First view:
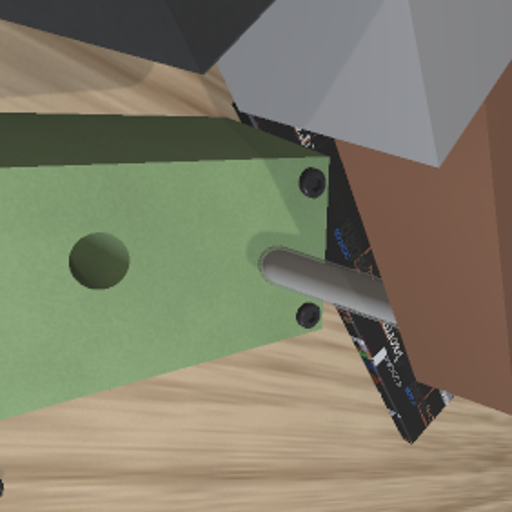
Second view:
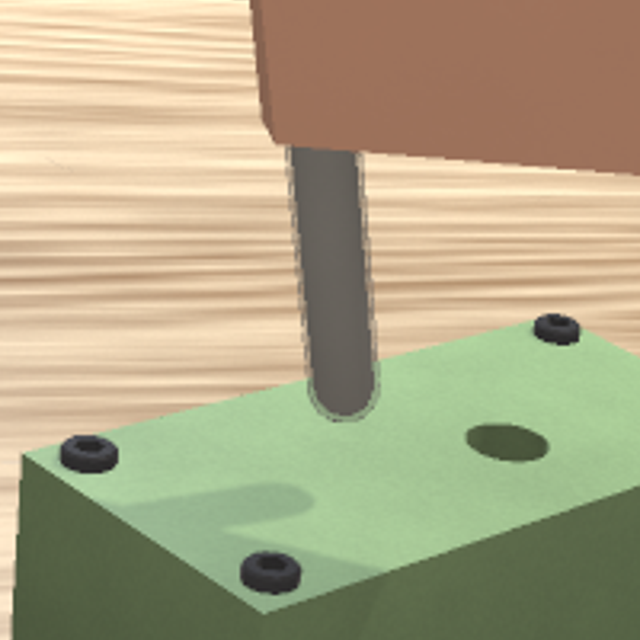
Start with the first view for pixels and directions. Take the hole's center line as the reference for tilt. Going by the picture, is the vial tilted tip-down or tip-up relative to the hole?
tip-down

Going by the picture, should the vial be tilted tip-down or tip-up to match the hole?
tip-up

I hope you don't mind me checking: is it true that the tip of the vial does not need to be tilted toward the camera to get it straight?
Yes

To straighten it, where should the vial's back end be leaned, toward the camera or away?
It should be leaned toward the camera.

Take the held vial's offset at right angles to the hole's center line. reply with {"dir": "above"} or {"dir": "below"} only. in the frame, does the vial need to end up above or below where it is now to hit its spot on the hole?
{"dir": "below"}

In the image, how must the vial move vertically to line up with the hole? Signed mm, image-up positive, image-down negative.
-15.5 mm

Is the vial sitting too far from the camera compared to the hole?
Yes

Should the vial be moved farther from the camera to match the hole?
No
